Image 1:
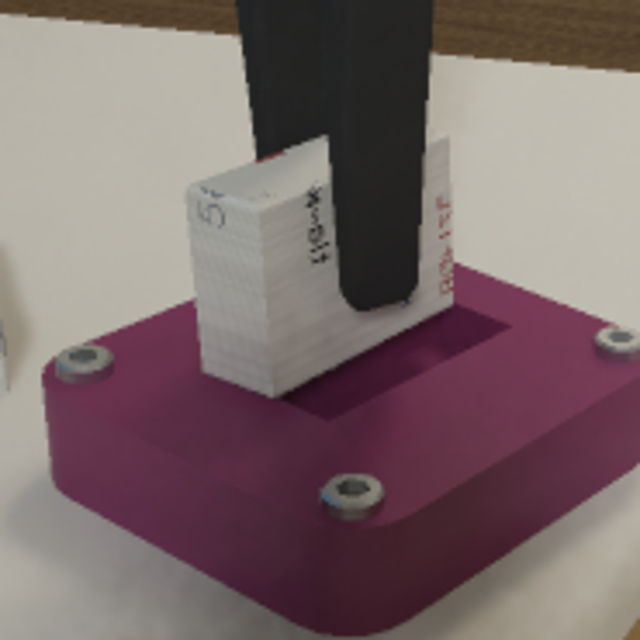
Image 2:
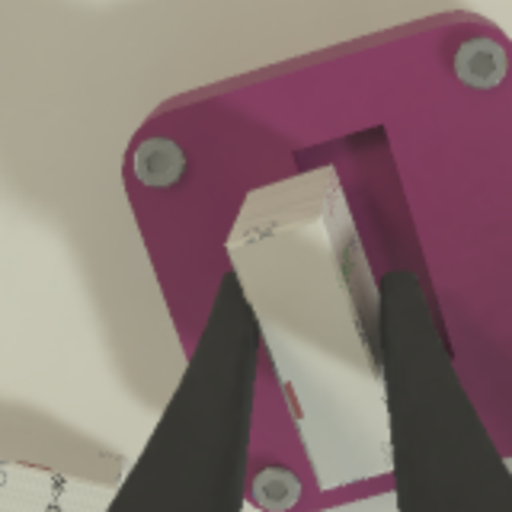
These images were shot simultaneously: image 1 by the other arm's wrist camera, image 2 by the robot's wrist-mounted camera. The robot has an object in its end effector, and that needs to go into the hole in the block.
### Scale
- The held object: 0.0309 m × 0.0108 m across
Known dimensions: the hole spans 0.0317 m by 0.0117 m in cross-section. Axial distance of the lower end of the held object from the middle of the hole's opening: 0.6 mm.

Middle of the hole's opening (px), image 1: (388, 354)
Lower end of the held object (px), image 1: (334, 340)
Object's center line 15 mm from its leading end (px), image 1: (327, 220)
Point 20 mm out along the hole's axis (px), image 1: (390, 195)
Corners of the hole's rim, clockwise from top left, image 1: (251, 385), (441, 297), (513, 326), (327, 421)
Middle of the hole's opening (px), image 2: (375, 257)
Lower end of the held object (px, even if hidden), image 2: (332, 291)
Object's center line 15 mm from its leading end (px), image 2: (325, 334)
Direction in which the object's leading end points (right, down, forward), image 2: [0.07, -0.33, 0.94]
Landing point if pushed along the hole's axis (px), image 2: (332, 289)
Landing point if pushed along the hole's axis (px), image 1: (334, 344)
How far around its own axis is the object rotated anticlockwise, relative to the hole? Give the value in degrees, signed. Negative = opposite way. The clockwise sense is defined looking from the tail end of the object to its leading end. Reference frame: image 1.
2
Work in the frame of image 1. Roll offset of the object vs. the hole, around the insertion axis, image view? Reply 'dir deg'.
ccw 2
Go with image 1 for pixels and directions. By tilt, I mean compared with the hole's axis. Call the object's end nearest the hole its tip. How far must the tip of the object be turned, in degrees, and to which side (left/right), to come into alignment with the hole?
3 degrees, left
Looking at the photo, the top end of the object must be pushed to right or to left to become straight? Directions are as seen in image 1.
right
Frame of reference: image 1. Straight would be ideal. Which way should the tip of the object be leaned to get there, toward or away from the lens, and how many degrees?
Away from the lens, 2°
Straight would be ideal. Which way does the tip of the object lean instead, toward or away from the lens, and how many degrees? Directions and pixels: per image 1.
Toward the lens, 2°
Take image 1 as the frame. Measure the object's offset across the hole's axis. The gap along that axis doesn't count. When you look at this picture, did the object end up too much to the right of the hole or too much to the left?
left
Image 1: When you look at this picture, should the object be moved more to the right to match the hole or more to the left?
right
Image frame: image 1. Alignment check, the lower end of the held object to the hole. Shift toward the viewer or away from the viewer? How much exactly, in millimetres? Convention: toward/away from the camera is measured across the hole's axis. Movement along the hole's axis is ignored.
2.6 mm toward
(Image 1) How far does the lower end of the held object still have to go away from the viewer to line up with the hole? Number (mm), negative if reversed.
-2.6
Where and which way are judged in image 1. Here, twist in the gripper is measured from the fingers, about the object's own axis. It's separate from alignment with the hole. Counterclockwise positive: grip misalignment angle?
+19°
